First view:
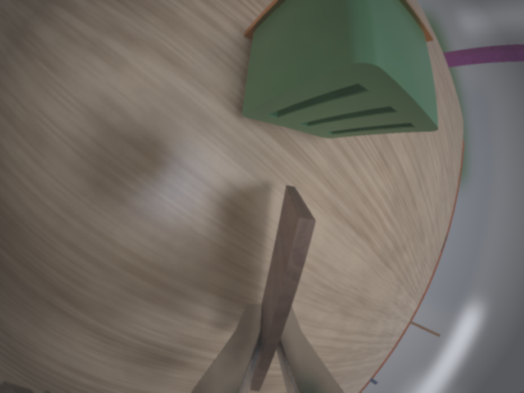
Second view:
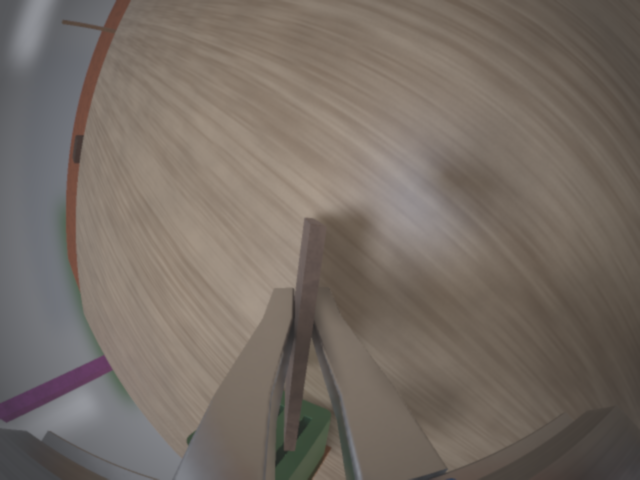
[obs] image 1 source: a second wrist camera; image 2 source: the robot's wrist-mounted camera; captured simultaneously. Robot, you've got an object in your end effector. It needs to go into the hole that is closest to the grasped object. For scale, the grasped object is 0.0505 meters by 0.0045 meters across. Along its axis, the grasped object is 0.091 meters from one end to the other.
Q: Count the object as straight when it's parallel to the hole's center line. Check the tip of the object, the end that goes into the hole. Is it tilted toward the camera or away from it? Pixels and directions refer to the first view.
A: Toward the camera
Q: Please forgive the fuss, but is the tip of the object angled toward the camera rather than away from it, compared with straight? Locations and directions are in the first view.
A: Yes
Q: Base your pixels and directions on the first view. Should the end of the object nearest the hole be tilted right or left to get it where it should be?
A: left
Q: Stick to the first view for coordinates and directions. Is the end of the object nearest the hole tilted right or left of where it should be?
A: right
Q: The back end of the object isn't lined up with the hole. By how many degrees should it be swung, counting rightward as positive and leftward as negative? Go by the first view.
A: +5°
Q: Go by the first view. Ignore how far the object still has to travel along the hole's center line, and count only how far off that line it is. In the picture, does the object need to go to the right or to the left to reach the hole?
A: It needs to go to the right.
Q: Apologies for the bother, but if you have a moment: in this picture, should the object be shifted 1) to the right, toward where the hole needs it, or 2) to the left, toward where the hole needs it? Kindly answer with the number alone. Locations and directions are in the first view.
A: 1
